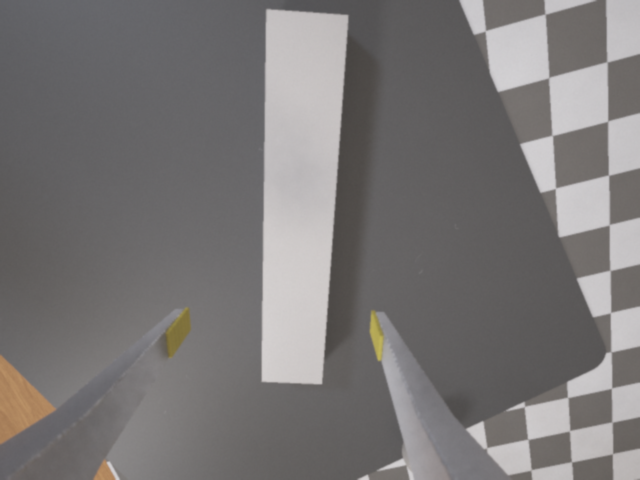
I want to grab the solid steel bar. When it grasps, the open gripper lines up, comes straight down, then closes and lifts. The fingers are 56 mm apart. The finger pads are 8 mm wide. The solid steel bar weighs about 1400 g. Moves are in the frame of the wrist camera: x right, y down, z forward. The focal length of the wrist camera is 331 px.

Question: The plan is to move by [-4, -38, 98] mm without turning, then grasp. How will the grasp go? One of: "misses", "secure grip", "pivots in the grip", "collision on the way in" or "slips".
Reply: secure grip
